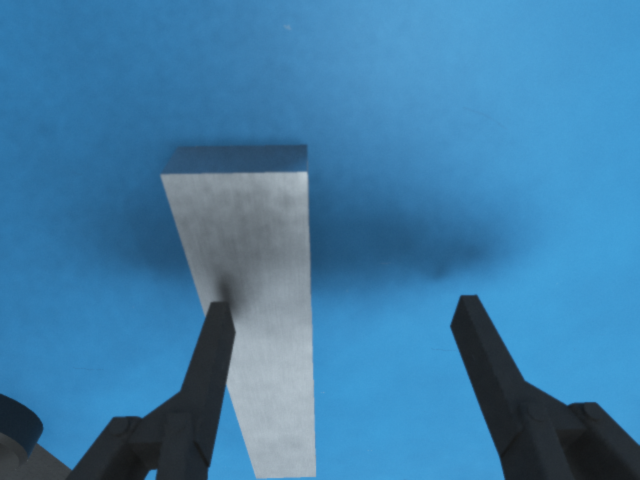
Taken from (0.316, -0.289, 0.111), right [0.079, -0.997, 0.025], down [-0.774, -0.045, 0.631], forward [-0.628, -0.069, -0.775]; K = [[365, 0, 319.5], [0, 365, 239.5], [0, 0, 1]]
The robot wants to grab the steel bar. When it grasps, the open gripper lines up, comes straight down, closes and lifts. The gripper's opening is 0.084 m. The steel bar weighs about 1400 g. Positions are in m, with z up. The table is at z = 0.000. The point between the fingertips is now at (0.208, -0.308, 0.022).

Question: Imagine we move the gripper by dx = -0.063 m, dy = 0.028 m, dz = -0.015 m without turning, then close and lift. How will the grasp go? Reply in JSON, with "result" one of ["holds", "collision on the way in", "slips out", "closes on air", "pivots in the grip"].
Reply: {"result": "holds"}

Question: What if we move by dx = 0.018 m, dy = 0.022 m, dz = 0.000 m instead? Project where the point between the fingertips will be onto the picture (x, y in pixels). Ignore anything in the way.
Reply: (286, 278)

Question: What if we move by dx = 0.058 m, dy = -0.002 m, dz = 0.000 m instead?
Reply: (374, 179)
